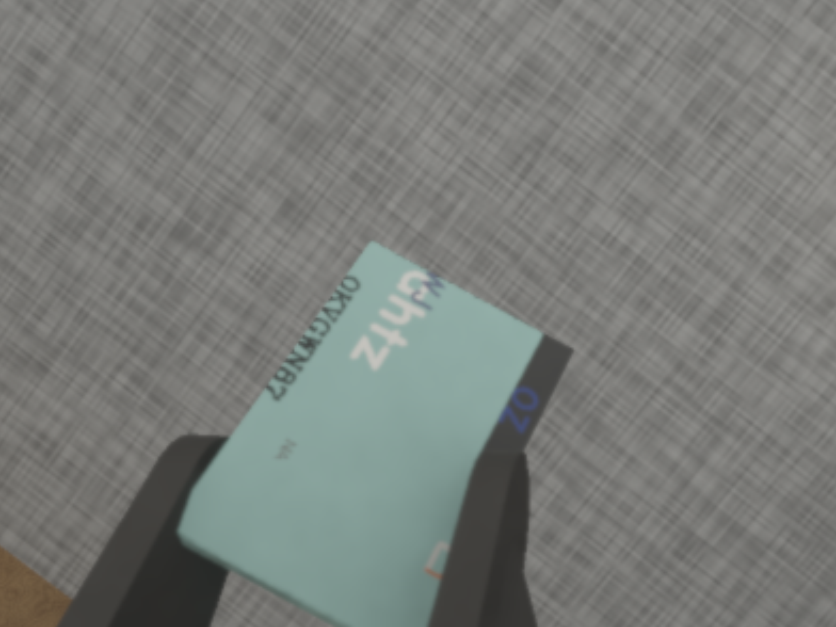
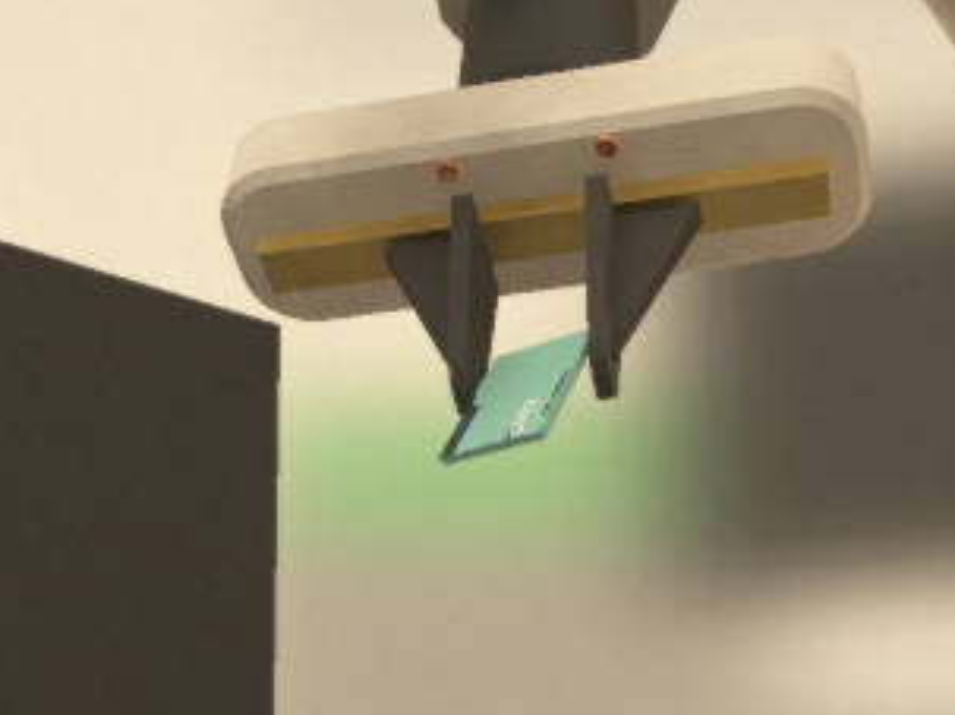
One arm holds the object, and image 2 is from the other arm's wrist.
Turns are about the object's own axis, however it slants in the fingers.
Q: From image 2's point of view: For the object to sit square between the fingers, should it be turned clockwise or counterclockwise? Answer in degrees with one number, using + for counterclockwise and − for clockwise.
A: -20
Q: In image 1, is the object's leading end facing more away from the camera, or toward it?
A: away
